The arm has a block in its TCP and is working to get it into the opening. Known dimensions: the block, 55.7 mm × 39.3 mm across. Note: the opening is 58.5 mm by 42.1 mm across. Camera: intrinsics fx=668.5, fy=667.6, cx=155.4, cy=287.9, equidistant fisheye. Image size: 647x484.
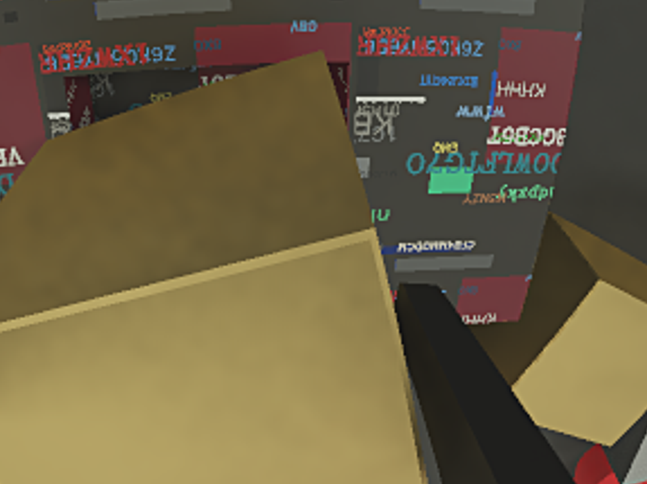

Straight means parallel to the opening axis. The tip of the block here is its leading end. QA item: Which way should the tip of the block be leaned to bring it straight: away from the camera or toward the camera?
The tip should be leaned 2° toward the camera.

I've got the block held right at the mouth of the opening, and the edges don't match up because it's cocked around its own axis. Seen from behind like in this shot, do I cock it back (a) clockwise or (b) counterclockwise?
a

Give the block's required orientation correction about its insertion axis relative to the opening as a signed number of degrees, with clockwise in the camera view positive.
17°

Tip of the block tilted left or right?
Right

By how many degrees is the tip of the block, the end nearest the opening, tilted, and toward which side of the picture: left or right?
6° to the right

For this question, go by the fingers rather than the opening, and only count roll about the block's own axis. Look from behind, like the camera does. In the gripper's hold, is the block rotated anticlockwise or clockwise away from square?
It's rotated anticlockwise by 23 degrees.

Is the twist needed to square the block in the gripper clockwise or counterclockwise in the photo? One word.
clockwise

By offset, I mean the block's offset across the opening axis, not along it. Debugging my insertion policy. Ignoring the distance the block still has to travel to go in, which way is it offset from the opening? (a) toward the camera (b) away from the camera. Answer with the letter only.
a

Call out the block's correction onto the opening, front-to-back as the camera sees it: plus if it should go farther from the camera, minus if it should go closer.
+1.3 mm

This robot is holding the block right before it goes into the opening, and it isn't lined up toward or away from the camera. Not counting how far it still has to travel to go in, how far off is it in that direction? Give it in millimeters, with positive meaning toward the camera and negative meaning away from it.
+1.3 mm
